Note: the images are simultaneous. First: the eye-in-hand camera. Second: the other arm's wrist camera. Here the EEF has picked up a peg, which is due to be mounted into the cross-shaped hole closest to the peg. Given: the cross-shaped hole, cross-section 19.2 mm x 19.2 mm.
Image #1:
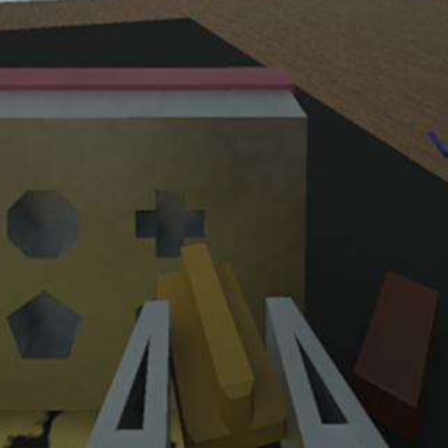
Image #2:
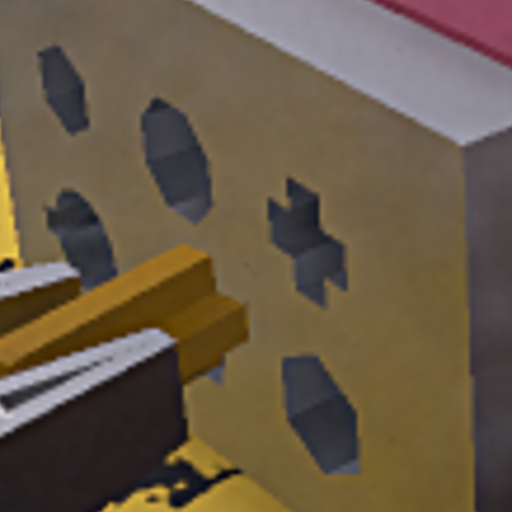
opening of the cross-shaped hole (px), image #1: (170, 224)
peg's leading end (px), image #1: (192, 276)
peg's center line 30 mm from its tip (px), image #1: (234, 419)
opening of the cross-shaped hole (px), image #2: (306, 244)
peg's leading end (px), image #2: (209, 299)
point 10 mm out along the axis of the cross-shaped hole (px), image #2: (247, 268)
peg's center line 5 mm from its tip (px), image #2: (181, 315)
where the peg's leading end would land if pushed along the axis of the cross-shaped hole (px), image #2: (328, 250)
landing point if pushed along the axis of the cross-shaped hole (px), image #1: (190, 219)
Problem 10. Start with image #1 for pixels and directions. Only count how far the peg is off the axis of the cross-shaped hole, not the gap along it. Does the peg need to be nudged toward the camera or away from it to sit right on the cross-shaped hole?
Away from it
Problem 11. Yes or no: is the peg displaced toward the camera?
Yes
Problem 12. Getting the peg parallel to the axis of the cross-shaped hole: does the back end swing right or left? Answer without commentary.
left
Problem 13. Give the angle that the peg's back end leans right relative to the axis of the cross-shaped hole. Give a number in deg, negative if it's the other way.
11
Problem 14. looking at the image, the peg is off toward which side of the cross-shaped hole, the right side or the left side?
the right side
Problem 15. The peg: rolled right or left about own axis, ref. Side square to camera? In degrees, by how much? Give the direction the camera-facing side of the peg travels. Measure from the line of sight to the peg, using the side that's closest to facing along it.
right, 14°
